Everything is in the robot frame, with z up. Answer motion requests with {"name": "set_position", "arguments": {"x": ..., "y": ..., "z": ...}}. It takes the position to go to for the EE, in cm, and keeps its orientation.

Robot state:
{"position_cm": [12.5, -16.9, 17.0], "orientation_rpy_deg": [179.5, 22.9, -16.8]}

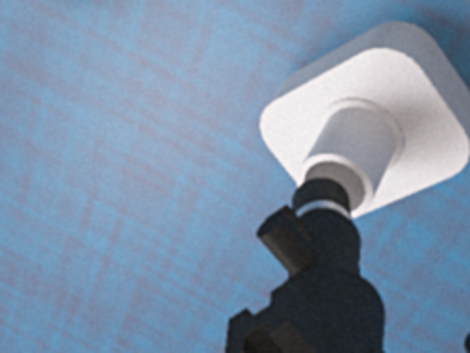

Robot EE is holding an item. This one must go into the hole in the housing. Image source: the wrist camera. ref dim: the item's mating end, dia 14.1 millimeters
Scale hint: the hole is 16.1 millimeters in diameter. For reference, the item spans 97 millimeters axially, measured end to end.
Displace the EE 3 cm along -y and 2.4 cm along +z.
{"name": "set_position", "arguments": {"x": 12.5, "y": -19.9, "z": 19.4}}
